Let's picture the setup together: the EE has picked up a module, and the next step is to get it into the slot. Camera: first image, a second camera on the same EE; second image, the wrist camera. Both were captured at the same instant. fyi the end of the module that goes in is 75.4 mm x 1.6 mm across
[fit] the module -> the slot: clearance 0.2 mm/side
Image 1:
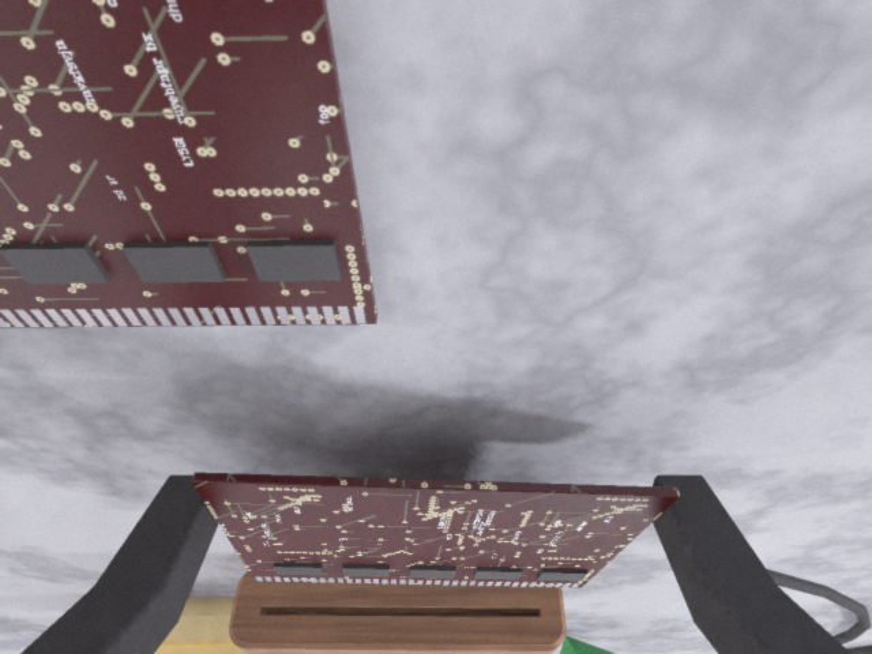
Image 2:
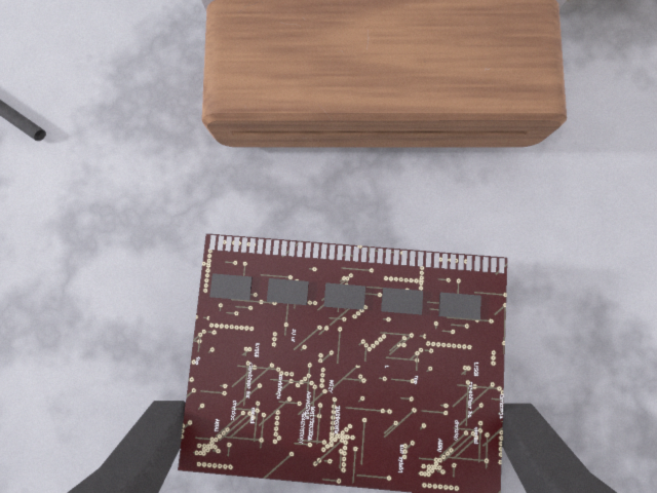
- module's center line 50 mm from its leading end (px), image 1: (438, 500)
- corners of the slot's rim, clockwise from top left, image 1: (265, 606), (535, 608), (536, 616), (264, 614)
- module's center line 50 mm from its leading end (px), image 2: (339, 454)
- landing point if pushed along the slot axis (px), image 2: (354, 133)
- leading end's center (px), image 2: (355, 245)
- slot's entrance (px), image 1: (400, 611)
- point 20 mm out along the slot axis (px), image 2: (379, 208)

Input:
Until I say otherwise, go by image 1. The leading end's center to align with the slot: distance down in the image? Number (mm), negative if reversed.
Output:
0
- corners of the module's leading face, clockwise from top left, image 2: (212, 233), (501, 256), (498, 257), (213, 234)
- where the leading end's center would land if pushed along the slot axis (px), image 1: (423, 609)
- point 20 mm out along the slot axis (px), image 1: (396, 593)
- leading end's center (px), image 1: (421, 581)

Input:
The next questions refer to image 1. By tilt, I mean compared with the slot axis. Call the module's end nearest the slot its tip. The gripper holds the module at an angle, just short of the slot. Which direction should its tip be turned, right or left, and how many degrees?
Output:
Right, 4 degrees
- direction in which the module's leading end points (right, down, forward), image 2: [0.08, -0.99, 0.13]
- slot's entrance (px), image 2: (378, 132)
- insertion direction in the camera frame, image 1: [0.00, 0.61, 0.79]
